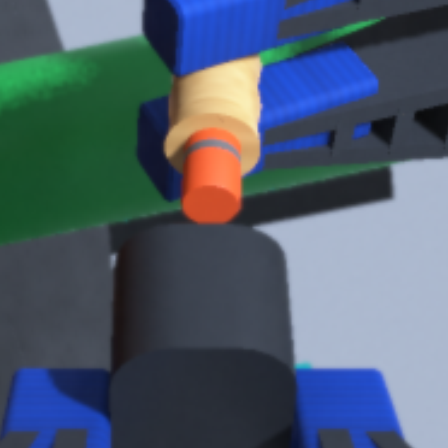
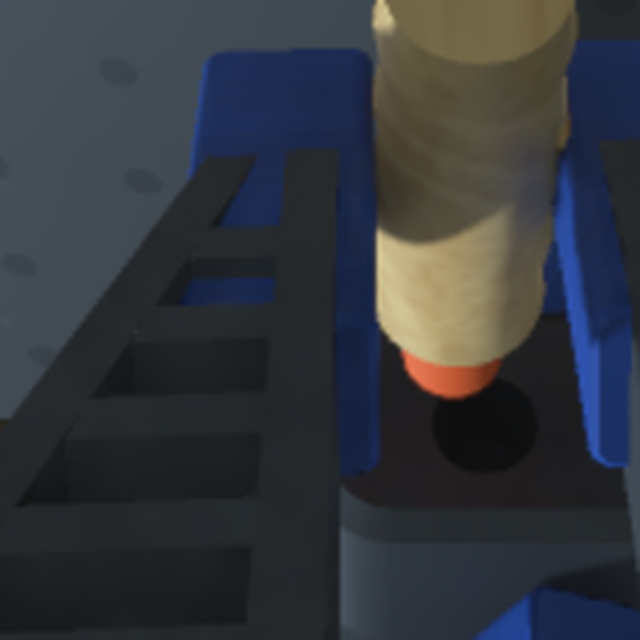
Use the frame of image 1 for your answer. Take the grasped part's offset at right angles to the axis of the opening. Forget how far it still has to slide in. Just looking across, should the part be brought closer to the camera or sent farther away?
farther away
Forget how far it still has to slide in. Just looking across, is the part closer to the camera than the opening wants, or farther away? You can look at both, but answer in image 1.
closer
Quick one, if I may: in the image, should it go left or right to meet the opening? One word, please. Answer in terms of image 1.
left
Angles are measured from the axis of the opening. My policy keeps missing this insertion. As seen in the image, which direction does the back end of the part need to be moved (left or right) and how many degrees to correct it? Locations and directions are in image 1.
Left, 3 degrees
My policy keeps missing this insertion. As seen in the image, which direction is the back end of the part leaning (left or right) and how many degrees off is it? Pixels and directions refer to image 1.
Right, 3 degrees
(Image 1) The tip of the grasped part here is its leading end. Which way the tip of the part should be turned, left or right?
It should be turned to the right.
